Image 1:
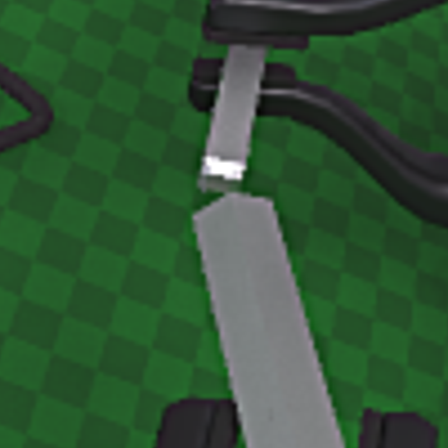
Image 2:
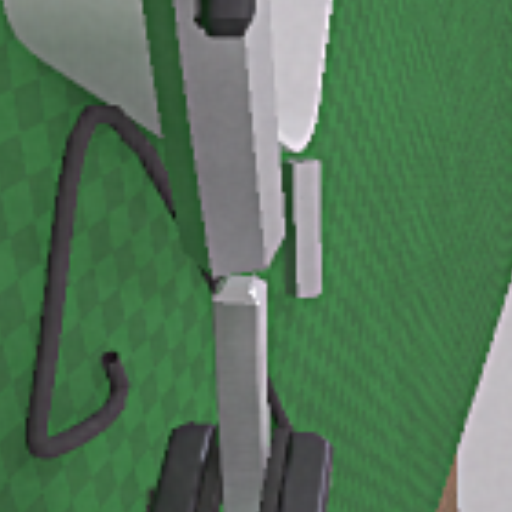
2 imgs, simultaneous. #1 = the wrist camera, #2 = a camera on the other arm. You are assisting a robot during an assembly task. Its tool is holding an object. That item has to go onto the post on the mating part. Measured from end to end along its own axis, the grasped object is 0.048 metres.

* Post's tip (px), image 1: (219, 183)
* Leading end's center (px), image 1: (234, 221)
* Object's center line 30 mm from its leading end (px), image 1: (279, 394)
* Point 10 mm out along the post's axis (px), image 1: (210, 230)
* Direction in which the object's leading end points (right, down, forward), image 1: [-0.30, -0.69, 0.66]
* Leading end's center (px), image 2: (233, 243)
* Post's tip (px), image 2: (239, 281)
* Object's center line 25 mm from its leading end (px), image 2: (213, 76)
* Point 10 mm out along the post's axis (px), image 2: (238, 211)
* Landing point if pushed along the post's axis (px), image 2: (234, 292)
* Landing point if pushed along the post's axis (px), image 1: (239, 188)
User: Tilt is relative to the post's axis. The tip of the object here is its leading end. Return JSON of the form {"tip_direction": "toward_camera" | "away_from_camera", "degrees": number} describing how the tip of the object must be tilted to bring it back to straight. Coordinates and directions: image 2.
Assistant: {"tip_direction": "toward_camera", "degrees": 18}
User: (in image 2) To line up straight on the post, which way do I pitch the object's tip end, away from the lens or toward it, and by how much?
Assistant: Toward the lens, 18°
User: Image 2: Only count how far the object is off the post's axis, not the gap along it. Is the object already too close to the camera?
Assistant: Yes
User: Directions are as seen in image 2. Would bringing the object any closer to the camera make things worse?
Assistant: Yes
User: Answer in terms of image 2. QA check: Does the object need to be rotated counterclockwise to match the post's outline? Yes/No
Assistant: No
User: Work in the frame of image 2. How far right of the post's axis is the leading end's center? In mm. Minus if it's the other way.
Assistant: -0.6
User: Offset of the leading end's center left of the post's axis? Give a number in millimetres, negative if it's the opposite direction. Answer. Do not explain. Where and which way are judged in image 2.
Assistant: 0.6
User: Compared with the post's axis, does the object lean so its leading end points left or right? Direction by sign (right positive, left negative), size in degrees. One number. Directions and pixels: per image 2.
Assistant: 5
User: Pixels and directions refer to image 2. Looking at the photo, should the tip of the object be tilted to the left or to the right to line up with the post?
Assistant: To the left.
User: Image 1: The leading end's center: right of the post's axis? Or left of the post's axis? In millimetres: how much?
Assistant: Right, 3.1 mm
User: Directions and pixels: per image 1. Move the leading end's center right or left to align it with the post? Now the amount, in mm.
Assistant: Left, 3.1 mm
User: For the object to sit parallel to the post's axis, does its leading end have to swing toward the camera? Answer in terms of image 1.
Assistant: No
